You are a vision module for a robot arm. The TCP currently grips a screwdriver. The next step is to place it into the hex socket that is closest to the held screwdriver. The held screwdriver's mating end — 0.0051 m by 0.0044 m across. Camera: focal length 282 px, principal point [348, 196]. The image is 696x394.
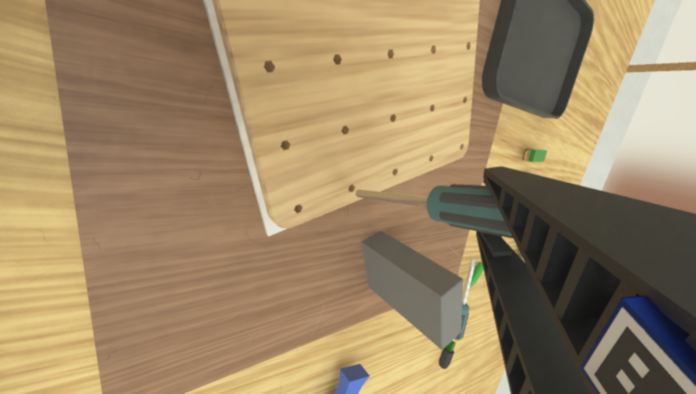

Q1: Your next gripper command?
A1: Swing the screwdriver's rear end 10° down in the image and 9° farther from the camera, pivoting on its leading end. Turn it 8° clockwise, as seen from its rear end. Shift the screwdriver 1 mm up in the image and 1 mm closer to the camera. Then push it straight in.
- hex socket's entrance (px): [351, 188]
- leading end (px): [358, 193]
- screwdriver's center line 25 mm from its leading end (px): [382, 196]
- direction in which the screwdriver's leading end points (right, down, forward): [-0.52, -0.08, 0.85]
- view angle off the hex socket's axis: 40°
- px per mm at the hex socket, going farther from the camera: 1.2
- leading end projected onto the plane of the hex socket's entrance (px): [352, 190]
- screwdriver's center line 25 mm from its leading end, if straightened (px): [383, 205]
